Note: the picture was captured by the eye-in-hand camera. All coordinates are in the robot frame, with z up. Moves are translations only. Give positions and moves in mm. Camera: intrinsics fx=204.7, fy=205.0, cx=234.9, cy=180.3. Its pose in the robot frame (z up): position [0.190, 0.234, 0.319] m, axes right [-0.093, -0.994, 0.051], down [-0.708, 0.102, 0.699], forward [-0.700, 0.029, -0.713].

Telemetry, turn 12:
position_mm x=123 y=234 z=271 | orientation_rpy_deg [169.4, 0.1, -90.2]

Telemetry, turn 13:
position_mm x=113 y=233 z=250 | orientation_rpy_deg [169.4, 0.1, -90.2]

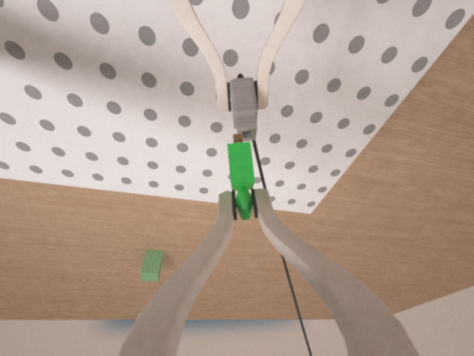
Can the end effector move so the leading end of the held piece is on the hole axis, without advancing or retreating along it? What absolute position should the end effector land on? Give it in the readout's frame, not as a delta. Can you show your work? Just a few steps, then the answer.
Now at x=113 y=233 z=250
Move by x=-10 y=-6 z=-6
x: 113 - 10 = 103
y: 233 - 6 = 227
z: 250 - 6 = 244
Answer: x=103 y=227 z=244
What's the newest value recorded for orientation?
[169.4, 0.1, -90.2]
